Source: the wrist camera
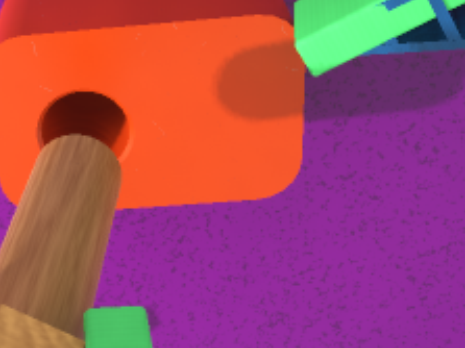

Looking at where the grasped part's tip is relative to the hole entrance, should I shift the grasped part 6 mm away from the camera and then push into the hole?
Not yet. Tilt the grasped part's tail end 7° right, pivoting on its leading end. Then make that move, and slide it straight in.
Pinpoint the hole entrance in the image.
[85, 134]
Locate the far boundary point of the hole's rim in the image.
[82, 172]
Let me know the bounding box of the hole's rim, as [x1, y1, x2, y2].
[40, 93, 129, 173]
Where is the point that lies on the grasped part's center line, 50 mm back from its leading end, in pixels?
[28, 330]
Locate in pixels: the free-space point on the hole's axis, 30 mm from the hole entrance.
[80, 204]
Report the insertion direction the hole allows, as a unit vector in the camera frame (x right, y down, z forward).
[0.04, -0.55, 0.83]
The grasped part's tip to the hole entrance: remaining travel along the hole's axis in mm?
28 mm
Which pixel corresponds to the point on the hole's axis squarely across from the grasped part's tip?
[81, 197]
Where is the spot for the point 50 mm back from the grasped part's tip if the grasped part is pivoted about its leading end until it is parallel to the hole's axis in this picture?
[68, 335]
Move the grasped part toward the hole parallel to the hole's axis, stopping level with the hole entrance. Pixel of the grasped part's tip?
[84, 108]
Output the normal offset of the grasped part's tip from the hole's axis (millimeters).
6 mm
